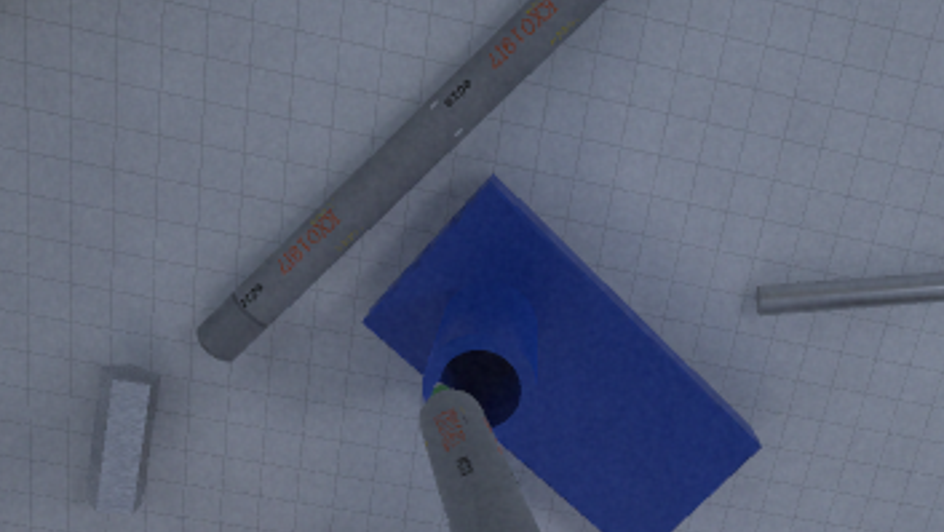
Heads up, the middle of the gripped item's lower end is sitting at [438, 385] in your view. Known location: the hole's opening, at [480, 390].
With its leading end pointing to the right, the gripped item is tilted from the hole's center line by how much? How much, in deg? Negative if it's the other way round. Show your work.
Leading end at [438, 385]
50 mm back along its center line: [477, 486]
If it were straight, that would be at [405, 502]
The difference has a component of 66.5 px to the right
At about 8.21 px/mm, that's 66.5 / 8.21 = 8.1 mm
Its rear end leans asin(8.1 / 50) = 9° that way, so its leading end points to the left
=> -9
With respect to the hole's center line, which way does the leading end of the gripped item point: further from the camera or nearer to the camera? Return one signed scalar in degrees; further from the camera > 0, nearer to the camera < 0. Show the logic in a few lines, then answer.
Leading end at [438, 385]
50 mm back along its center line: [477, 486]
If it were straight, that would be at [405, 502]
The difference has a component of 28.3 px nearer to the camera
At about 7.45 px/mm, that's 28.3 / 7.45 = 3.8 mm
Its rear end leans asin(3.8 / 50) = 4° that way, so its leading end points further from the camera
=> 4
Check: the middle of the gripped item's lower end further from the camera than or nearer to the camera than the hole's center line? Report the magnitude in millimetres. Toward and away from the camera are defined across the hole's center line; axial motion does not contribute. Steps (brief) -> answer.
Leading end at [438, 385], hole at [480, 390]
Gap along the axis ≈ 3.6 mm
Pushed straight in, it lands at [440, 379]
Its miss has a component of 0.9 px nearer to the camera
Scale that way ≈ 5.79 px/mm
Offset = 0.9 / 5.79 = 0.2 mm
=> Nearer, 0.2 mm
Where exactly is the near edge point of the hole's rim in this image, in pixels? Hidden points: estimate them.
[489, 351]
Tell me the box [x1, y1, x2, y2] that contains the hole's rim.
[438, 350, 521, 428]
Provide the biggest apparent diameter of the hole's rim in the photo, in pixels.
83 px
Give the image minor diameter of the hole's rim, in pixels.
78 px
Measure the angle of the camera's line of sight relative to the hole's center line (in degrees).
17°
